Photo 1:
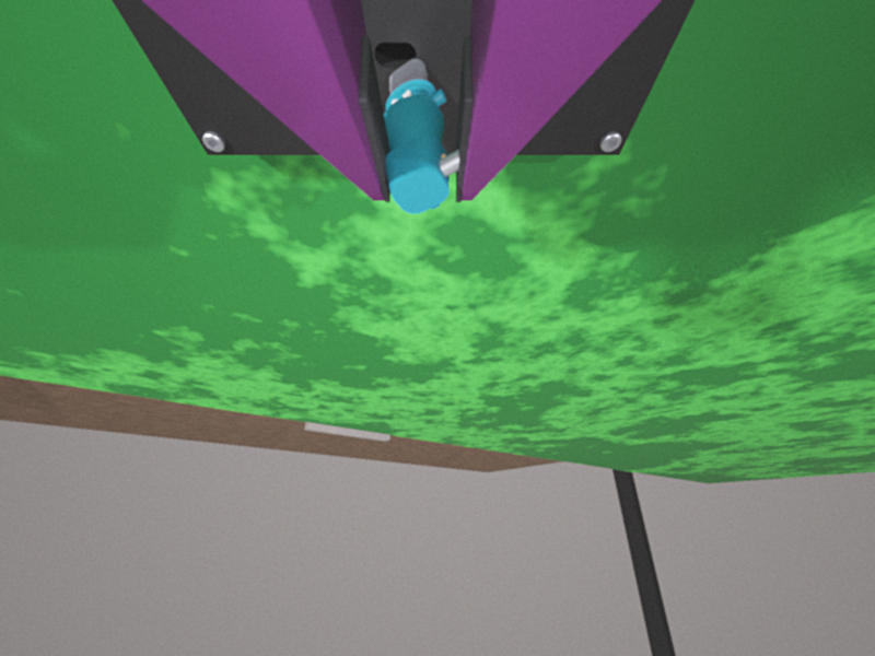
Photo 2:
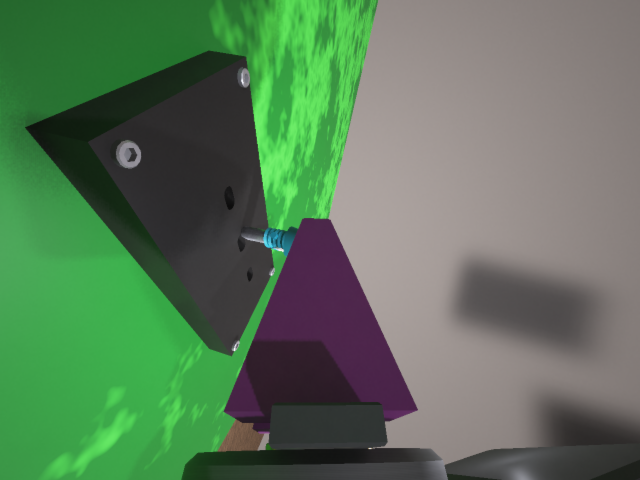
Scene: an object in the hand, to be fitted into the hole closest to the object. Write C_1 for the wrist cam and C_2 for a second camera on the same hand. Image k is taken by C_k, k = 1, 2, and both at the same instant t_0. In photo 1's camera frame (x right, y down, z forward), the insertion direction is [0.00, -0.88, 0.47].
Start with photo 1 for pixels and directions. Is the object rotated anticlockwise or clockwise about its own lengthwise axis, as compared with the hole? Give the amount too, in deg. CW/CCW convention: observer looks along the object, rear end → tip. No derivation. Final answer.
Anticlockwise, 29°

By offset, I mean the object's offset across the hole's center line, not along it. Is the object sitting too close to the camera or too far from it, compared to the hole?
Too far

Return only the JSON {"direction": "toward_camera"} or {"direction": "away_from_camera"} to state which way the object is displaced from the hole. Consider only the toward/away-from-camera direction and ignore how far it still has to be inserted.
{"direction": "away_from_camera"}

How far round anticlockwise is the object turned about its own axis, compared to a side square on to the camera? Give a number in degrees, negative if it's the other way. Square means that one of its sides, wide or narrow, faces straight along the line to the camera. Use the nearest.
27

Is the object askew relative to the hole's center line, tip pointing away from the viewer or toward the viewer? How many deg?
Away, 1°

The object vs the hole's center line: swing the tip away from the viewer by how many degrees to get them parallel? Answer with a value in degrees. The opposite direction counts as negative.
-1

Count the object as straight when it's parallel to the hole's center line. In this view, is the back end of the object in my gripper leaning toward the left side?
No

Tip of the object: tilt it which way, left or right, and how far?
5° to the right

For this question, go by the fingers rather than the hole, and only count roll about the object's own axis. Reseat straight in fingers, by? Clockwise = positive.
+29°
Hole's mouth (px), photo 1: x=395, y=55
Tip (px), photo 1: x=407, y=75
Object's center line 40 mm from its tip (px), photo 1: x=417, y=169
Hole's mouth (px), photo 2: x=241, y=242
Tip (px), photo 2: x=246, y=232
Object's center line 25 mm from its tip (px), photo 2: x=290, y=241
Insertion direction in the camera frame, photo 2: [-0.96, -0.24, 0.13]
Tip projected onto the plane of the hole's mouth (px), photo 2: x=244, y=232
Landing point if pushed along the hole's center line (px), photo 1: x=407, y=73

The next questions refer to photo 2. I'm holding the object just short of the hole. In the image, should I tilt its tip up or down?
Up
